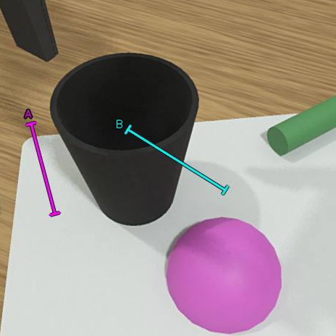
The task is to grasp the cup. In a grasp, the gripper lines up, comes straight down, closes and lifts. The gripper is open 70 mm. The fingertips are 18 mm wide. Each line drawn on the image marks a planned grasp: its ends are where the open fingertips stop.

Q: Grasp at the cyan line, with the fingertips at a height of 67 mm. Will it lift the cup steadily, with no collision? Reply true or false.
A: true
